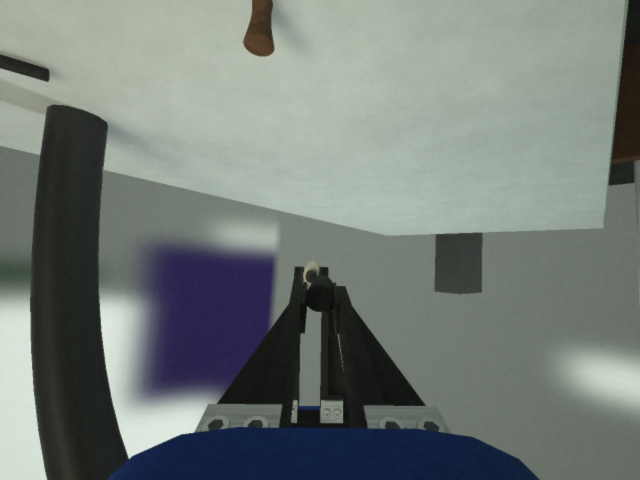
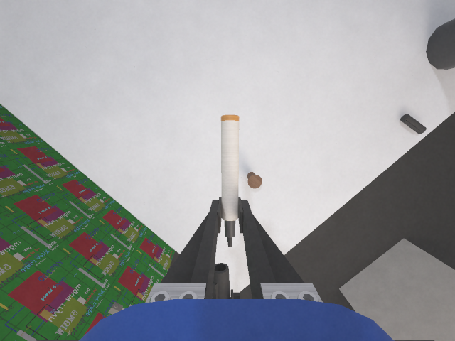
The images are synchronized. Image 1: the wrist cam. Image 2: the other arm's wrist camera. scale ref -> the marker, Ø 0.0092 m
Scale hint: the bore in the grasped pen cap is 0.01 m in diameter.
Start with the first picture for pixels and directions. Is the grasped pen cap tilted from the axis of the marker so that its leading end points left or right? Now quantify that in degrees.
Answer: 3 degrees right
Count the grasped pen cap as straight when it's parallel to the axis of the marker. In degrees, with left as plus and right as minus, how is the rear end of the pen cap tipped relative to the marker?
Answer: +3°
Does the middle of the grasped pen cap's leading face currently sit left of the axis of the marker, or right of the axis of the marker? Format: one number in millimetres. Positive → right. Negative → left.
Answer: +8
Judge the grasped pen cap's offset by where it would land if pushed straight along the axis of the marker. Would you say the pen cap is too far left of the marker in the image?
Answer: No
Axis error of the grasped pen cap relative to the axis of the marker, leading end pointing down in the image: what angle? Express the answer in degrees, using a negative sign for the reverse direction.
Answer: 0
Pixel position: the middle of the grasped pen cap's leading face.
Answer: [322, 285]
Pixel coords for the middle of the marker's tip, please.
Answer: [310, 279]
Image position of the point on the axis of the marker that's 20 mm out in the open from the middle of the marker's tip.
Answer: [309, 283]
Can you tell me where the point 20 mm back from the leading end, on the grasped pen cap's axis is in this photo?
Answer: [320, 290]
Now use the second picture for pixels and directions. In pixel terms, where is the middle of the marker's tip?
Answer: [229, 246]
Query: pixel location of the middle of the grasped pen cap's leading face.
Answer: [220, 267]
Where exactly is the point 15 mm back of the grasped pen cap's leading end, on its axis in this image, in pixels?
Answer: [221, 284]
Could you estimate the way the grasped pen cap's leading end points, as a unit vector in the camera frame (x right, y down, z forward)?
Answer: [-0.06, -0.99, -0.13]
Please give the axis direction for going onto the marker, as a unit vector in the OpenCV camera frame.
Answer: [0.00, -0.99, -0.13]
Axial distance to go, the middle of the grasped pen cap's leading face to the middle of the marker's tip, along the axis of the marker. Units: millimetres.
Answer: 17 mm
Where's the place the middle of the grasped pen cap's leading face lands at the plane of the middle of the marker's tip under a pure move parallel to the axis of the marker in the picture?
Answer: [220, 247]
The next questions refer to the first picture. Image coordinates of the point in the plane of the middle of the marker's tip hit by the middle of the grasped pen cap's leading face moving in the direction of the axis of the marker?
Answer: [321, 281]
